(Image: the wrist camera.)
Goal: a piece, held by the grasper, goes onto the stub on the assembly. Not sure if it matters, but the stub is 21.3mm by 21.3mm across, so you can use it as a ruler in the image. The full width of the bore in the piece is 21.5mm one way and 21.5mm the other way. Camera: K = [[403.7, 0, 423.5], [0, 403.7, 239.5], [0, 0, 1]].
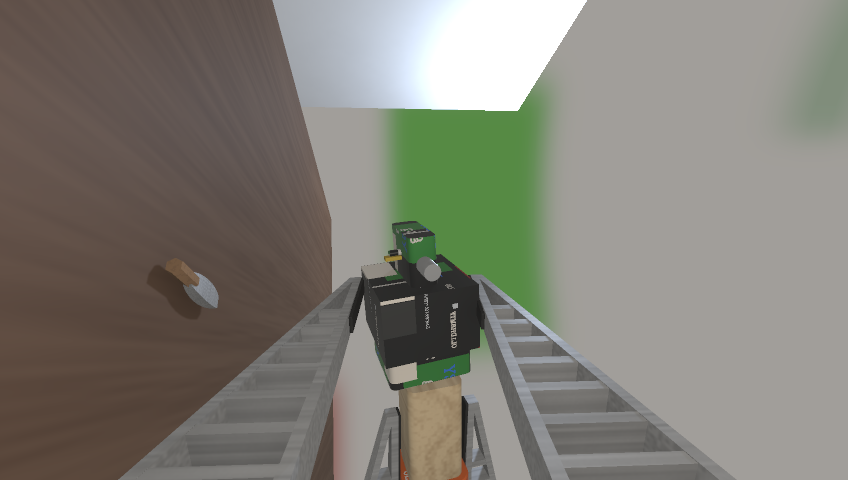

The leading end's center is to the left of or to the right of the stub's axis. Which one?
left

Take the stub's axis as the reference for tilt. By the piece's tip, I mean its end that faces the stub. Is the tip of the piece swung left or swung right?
It's swung right.

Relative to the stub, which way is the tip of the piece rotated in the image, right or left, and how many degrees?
Right, 1.7 degrees

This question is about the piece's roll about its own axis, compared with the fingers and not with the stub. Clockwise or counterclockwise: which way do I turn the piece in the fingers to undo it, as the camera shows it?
clockwise

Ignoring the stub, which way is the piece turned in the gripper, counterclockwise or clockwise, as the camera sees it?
It's turned counterclockwise in the gripper.

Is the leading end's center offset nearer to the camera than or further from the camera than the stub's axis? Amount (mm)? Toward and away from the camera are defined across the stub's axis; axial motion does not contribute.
nearer, 0.7 mm

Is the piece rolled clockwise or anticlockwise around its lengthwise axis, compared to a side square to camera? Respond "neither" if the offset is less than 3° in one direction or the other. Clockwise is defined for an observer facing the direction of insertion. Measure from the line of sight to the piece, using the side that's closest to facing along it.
anticlockwise
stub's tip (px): (428, 372)
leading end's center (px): (420, 360)
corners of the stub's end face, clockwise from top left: (395, 363), (445, 354), (464, 383), (408, 394)
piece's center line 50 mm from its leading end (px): (412, 234)
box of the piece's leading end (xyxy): [374, 334, 472, 392]
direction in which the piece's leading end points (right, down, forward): [0.05, 0.96, 0.27]
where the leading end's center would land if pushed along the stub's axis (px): (420, 374)
